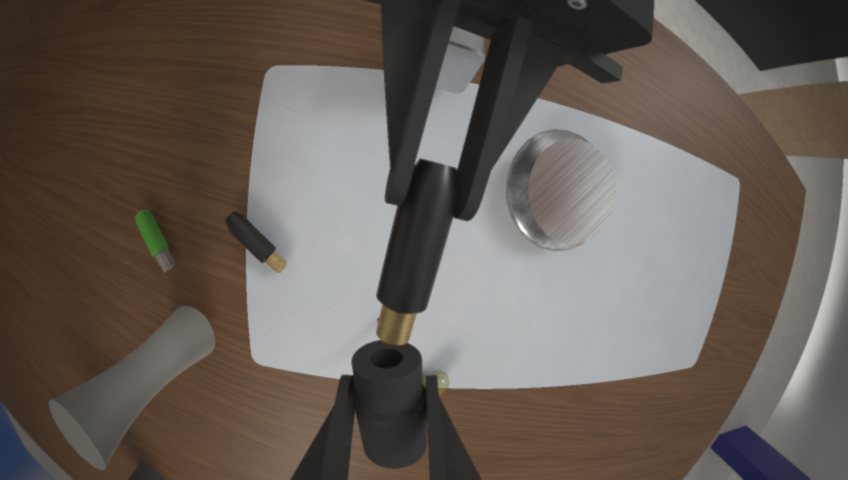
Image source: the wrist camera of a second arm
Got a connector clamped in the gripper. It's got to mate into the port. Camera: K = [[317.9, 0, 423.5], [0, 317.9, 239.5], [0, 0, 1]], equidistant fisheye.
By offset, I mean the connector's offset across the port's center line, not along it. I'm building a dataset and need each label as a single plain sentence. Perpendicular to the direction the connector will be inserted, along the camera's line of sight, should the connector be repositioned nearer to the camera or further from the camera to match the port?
It should be repositioned further from the camera.
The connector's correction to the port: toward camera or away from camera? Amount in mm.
Away from camera, 1 mm.
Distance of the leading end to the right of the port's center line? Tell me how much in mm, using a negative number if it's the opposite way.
2
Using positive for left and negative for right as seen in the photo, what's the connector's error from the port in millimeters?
-2 mm
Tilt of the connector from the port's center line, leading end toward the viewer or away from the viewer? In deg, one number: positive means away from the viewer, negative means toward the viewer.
0
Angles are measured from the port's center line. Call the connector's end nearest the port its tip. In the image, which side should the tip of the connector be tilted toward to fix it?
Right
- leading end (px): (391, 339)
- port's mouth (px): (386, 358)
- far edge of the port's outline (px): (385, 348)
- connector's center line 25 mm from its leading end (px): (410, 265)
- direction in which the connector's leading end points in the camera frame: [-0.25, 0.94, 0.24]
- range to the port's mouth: 10.7 cm
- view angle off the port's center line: 52°
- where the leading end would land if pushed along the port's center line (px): (393, 360)
